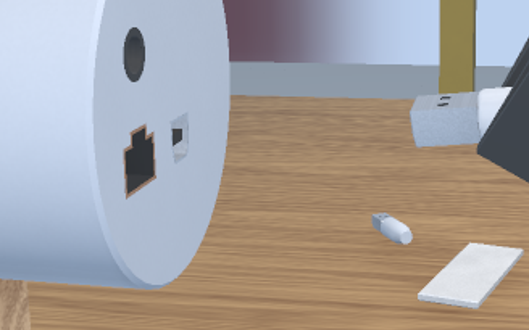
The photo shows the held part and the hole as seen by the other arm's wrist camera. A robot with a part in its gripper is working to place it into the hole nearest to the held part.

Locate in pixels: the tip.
(415, 122)

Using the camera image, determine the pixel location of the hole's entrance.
(180, 138)

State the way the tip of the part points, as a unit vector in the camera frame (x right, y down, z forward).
[-0.96, 0.07, 0.28]

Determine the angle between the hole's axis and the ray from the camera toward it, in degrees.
70

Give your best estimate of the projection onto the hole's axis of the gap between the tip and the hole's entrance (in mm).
45.1

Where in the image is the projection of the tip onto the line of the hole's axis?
(415, 147)

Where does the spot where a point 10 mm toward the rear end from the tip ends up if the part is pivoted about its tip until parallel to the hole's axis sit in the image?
(471, 124)

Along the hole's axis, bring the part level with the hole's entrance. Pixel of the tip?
(178, 114)

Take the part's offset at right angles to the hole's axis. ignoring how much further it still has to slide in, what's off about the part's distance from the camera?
it's too close

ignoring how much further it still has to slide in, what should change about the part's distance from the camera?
make it farther

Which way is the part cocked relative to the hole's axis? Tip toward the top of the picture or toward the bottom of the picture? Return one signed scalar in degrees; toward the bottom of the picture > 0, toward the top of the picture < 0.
6

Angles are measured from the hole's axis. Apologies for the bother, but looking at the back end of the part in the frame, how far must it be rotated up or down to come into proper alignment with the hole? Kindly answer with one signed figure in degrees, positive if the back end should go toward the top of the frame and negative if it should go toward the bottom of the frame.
-6°

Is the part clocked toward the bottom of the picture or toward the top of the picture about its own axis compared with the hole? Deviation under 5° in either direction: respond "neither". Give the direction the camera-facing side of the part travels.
down

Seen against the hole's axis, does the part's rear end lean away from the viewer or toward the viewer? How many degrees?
3° toward
